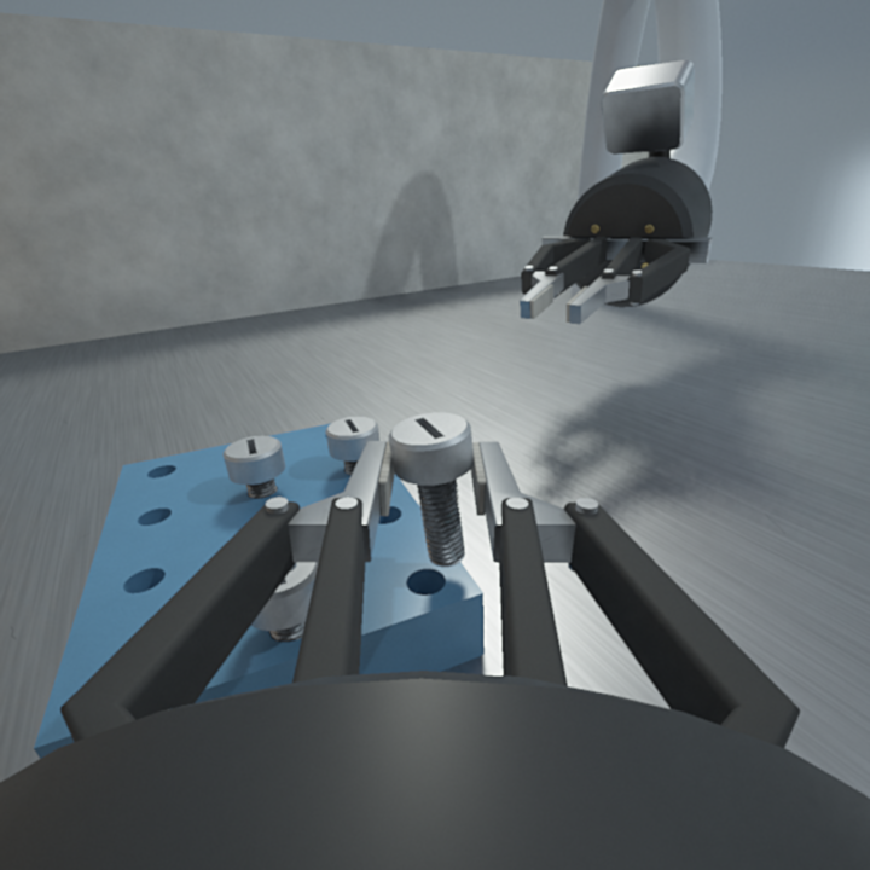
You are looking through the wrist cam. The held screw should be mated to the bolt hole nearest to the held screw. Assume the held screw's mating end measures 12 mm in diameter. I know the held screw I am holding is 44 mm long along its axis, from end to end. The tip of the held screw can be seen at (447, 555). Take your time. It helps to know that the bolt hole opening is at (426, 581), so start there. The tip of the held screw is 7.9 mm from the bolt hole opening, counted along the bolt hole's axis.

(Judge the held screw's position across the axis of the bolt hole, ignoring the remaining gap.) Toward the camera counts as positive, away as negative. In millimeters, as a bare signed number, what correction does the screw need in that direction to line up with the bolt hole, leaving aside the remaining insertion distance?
2
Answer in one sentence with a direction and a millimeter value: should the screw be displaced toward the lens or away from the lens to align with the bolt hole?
It should be displaced 2 mm toward the lens.
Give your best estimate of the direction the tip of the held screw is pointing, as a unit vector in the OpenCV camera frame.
[0.12, 0.89, 0.45]
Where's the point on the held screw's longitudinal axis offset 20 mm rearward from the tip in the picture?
(439, 501)
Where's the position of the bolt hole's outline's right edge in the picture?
(445, 580)
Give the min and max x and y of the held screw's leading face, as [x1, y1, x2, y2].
[428, 544, 465, 567]
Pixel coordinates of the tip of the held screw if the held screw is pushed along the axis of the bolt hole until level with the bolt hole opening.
(448, 575)
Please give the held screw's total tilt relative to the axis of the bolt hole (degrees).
4
